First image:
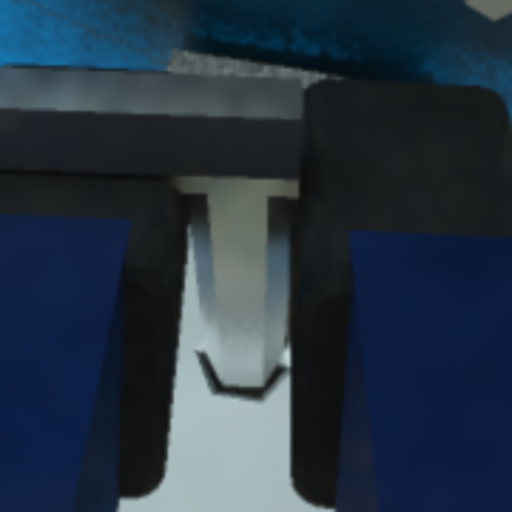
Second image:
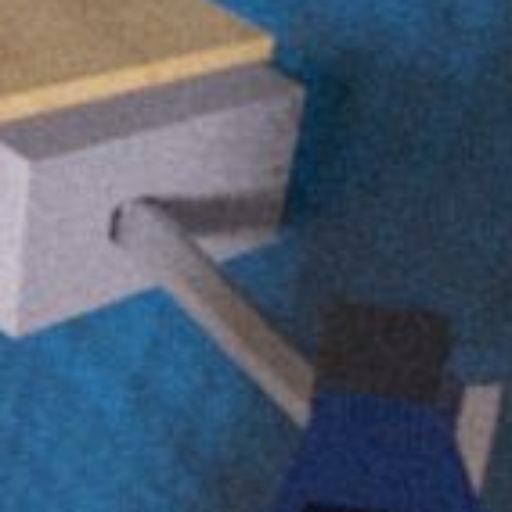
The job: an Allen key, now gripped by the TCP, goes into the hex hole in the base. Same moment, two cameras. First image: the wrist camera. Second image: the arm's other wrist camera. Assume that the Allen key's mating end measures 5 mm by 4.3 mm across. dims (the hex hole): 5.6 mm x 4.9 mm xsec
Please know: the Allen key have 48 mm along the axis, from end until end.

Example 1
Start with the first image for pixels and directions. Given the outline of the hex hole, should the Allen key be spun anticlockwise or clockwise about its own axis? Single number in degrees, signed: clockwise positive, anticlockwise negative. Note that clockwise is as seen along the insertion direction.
8
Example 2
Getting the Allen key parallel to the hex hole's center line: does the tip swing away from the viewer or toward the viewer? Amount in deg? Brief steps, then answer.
If it were straight, the Allen key would be seen about 23° from end-on
It's seen about 11° from end-on
Its rear end leans 23 - 11 = 12° toward the viewer, so its tip points away from the viewer
Answer: toward, 12 degrees
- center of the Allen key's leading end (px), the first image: (244, 353)
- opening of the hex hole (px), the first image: (245, 357)
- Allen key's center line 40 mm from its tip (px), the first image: (240, 176)
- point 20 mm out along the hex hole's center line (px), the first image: (250, 214)
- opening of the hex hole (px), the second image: (132, 220)
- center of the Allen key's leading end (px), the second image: (137, 222)
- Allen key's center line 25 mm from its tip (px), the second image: (290, 373)
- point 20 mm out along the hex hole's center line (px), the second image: (289, 323)
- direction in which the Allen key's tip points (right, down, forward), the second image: [-0.62, -0.59, 0.52]
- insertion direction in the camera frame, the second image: [-0.77, -0.51, 0.39]
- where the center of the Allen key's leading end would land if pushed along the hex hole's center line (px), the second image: (132, 219)
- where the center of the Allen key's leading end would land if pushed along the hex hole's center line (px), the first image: (244, 356)
